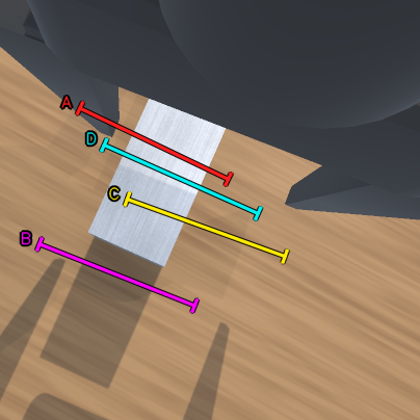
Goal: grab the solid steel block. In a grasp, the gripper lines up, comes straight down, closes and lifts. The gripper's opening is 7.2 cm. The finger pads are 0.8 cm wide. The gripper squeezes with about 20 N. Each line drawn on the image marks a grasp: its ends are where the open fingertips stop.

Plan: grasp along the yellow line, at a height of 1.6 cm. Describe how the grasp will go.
A finger hits the solid steel block on the way in.
